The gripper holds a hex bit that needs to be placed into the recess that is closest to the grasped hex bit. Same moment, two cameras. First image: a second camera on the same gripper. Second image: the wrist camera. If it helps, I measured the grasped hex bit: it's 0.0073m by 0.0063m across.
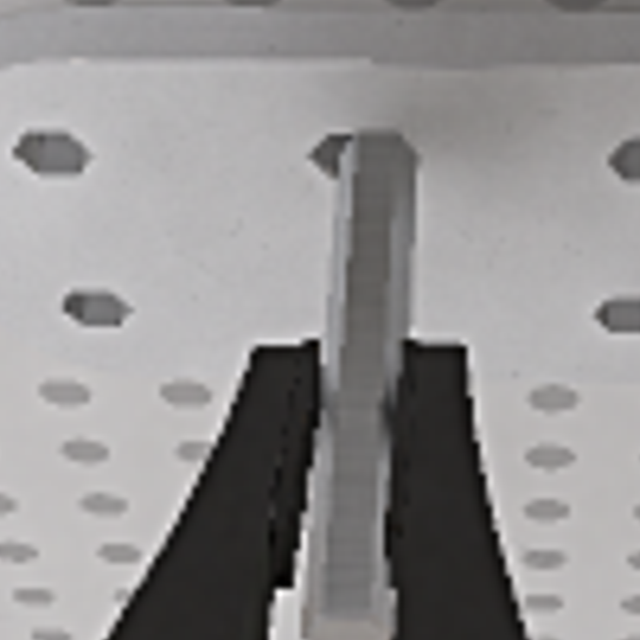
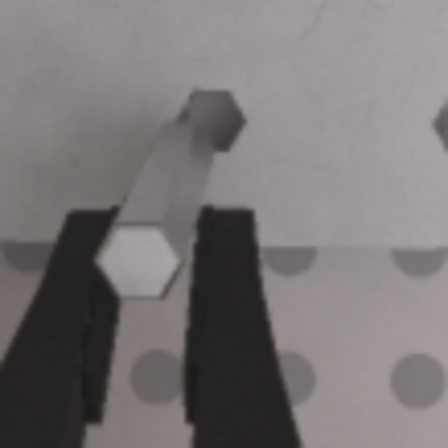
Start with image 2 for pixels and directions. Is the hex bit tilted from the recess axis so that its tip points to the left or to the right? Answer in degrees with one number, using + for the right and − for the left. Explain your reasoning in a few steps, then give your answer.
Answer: Tip at (182, 149)
50 mm back along its center line: (143, 252)
If it were straight, that would be at (147, 137)
The difference has a component of 5.2 px to the left
At about 12.39 px/mm, that's 5.2 / 12.39 = 0.4 mm
Its rear end leans asin(0.4 / 50) = 0° that way
=> 0
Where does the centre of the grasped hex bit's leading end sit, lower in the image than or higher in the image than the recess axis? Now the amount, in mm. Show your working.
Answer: Tip at (182, 149), recess at (210, 120)
Gap along the axis ≈ 1.9 mm
Pushed straight in, it lands at (183, 150)
Its miss has a component of 29.4 px toward the bottom of the picture
Scale that way ≈ 9.11 px/mm
Offset = 29.4 / 9.11 = 3.2 mm
=> 3.2 mm lower
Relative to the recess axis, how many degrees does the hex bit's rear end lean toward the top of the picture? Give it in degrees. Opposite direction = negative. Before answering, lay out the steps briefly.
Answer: Tip at (182, 149)
50 mm back along its center line: (143, 252)
If it were straight, that would be at (147, 137)
The difference has a component of 115.0 px toward the bottom of the picture
At about 12.42 px/mm, that's 115.0 / 12.42 = 9.3 mm
Its rear end leans asin(9.3 / 50) = 11° that way, so its tip points toward the top of the picture
=> -11
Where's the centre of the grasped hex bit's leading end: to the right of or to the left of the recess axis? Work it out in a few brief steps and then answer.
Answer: Tip at (182, 149), recess at (210, 120)
Gap along the axis ≈ 1.9 mm
Pushed straight in, it lands at (183, 150)
Its miss has a component of 27.7 px to the left
Scale that way ≈ 9.11 px/mm
Offset = 27.7 / 9.11 = 3.0 mm
=> Left
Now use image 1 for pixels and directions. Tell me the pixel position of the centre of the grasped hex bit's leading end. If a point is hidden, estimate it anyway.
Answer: (378, 152)
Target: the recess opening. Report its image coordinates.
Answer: (349, 157)
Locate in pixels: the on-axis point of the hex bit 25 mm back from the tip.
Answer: (366, 353)
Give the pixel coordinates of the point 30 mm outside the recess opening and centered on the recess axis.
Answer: (332, 436)
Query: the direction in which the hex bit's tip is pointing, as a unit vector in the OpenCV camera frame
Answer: [0.02, -0.71, 0.70]
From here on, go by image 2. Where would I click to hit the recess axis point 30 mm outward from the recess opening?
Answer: (198, 109)
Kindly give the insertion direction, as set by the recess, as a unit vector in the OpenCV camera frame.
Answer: [0.02, 0.03, 1.00]
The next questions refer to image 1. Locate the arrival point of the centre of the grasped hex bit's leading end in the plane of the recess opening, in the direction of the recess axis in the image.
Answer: (379, 136)
